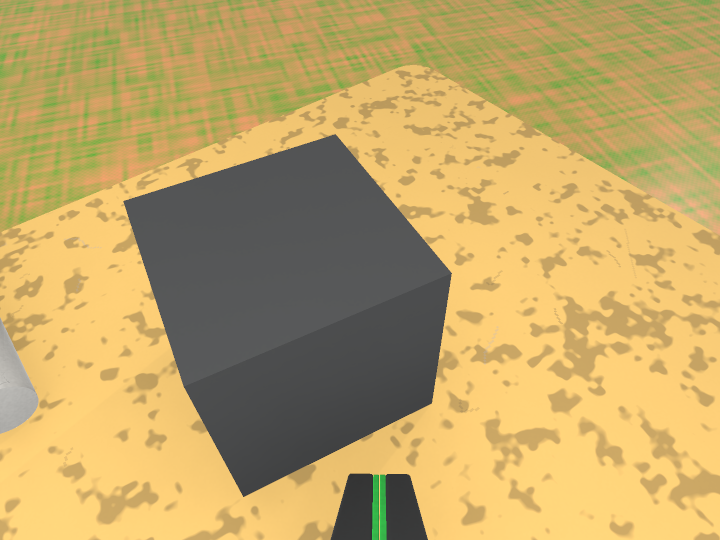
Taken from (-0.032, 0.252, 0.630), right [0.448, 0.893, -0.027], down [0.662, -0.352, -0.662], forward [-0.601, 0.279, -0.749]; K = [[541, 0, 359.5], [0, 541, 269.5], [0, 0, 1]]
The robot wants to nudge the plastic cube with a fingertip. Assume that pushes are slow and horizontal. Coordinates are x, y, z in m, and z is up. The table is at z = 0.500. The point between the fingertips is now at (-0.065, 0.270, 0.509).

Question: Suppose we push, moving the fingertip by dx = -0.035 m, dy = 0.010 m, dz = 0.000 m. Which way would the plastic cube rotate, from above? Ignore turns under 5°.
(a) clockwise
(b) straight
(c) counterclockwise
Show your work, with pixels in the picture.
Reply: The push goes from (379, 511) to (348, 367).
In the picture, it goes mostly up.
The center of mass is at (290, 310). Projected to the push's height, it's at (298, 350).
The push's line passes right of the center of mass.
Pushing up, right of the center of mass, turns it counterclockwise.
Answer: c

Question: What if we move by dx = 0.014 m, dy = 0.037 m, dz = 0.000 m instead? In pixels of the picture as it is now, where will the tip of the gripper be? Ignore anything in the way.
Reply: (558, 491)

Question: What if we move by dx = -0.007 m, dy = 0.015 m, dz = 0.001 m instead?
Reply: (424, 451)

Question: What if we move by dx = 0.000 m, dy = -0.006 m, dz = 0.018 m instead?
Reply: (350, 495)
